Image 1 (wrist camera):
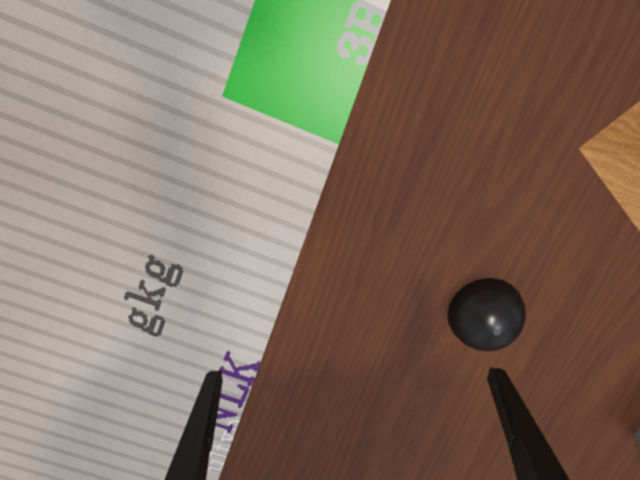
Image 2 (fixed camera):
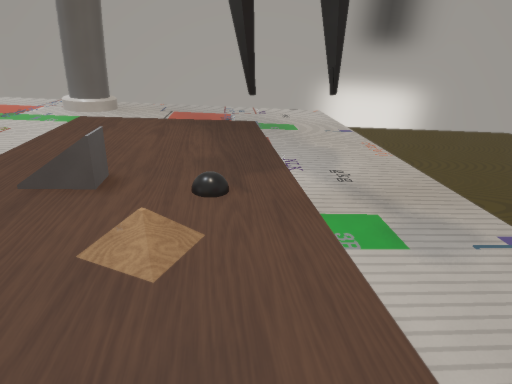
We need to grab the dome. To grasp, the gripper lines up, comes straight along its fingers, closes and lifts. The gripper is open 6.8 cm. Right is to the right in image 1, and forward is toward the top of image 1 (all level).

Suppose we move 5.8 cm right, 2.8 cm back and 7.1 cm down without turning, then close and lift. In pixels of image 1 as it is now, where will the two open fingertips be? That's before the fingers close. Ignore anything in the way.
(402, 331) and (575, 329)

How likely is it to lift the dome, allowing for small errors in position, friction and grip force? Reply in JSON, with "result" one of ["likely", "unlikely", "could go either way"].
{"result": "could go either way"}
